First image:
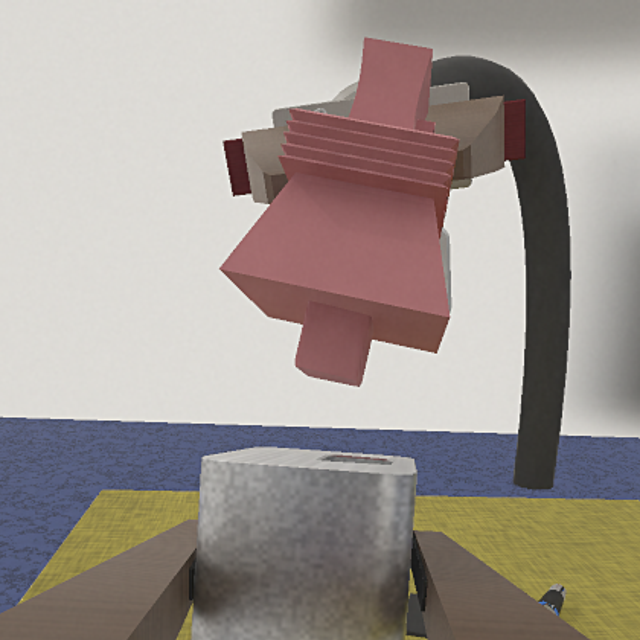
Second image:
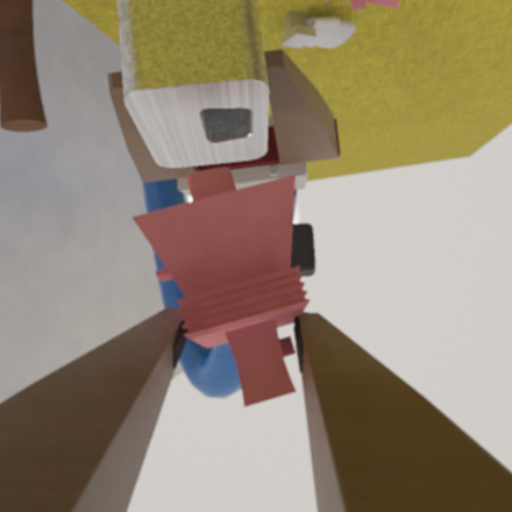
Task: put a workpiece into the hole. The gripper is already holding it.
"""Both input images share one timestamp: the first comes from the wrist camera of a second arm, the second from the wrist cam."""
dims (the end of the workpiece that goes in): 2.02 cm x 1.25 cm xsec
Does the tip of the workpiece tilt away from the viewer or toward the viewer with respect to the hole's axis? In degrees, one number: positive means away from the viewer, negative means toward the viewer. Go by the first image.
-2

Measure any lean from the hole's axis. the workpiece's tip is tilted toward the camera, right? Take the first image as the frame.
yes

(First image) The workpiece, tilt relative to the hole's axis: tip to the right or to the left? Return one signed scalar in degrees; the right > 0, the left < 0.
-9

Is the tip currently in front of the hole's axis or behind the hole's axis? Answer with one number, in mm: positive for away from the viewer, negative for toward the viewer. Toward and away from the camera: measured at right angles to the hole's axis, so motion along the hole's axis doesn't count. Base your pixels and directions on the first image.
-0.6

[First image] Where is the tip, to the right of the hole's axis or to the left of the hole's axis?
Left

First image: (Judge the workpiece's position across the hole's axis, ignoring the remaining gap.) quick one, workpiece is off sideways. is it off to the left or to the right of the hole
to the left

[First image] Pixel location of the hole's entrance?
[357, 459]

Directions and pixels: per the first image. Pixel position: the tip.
[329, 377]

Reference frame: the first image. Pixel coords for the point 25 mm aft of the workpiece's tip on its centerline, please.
[356, 259]

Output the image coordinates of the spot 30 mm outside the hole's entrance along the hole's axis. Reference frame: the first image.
[367, 314]

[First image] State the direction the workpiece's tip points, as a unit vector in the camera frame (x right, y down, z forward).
[-0.23, 0.97, 0.01]

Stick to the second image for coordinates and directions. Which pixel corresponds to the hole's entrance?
[227, 125]

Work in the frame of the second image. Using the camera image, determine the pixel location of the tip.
[210, 181]

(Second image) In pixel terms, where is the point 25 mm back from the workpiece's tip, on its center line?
[232, 262]

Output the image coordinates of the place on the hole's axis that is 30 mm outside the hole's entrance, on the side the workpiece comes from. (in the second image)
[238, 222]

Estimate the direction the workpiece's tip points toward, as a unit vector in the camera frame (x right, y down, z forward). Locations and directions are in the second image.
[-0.27, -0.93, 0.23]

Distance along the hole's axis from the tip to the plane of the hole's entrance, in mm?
16.5 mm

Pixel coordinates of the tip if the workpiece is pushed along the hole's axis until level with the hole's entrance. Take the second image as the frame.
[205, 129]

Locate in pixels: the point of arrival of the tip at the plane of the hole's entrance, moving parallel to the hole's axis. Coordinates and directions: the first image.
[324, 457]

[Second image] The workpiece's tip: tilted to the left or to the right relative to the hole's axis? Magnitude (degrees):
Left, 9°
